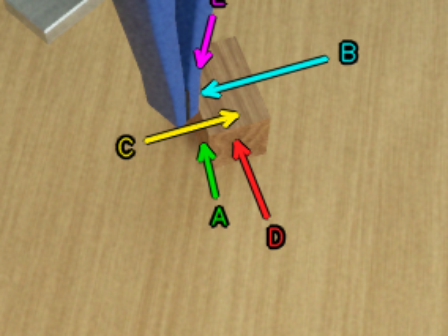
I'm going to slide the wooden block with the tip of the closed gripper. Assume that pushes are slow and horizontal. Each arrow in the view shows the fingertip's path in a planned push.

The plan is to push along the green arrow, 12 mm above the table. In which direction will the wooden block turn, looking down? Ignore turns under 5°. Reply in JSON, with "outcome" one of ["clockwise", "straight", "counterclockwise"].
{"outcome": "clockwise"}

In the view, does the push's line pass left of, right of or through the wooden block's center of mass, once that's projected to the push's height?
Left of it

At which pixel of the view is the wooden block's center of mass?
[222, 103]

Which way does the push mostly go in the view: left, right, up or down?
up

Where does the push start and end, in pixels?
From [215, 196] to [203, 146]
